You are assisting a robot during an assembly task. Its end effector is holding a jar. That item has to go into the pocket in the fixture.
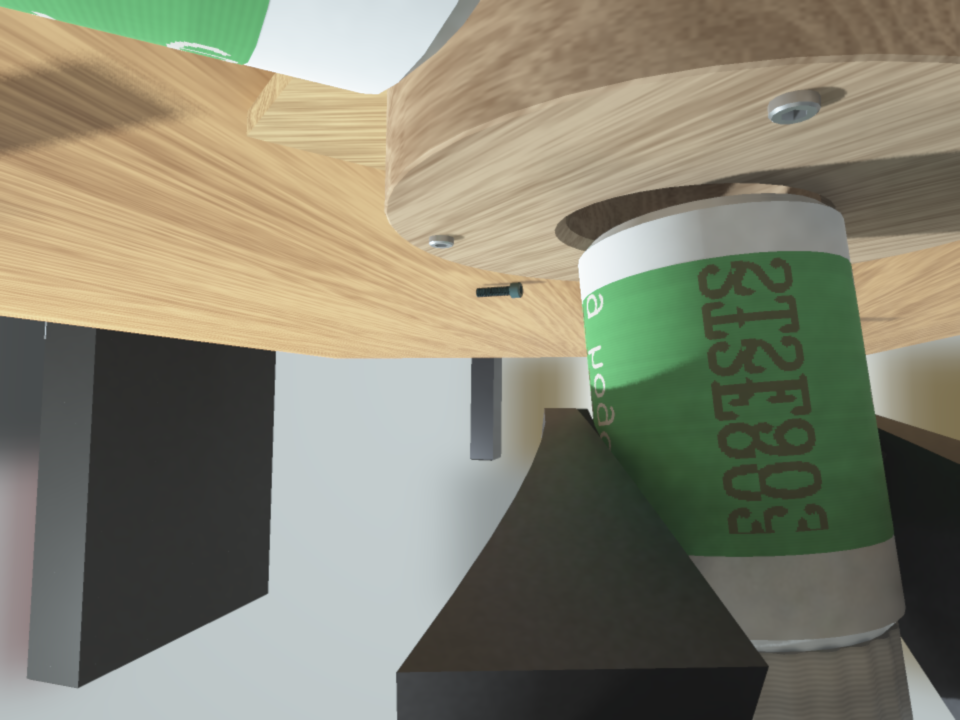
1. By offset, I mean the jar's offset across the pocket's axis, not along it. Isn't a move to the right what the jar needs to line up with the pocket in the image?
No
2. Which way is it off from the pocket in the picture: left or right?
Right
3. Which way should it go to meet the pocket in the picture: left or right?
Left
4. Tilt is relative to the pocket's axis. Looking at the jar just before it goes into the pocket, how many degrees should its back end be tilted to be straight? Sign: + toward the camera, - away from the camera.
-3°
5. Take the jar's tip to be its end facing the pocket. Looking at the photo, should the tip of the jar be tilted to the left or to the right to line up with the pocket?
To the right.
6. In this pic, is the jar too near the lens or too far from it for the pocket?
Too near
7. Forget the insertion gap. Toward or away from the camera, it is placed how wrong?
Too much toward the camera
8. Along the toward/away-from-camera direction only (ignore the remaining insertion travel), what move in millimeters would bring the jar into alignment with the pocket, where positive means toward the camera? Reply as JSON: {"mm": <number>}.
{"mm": -5.7}
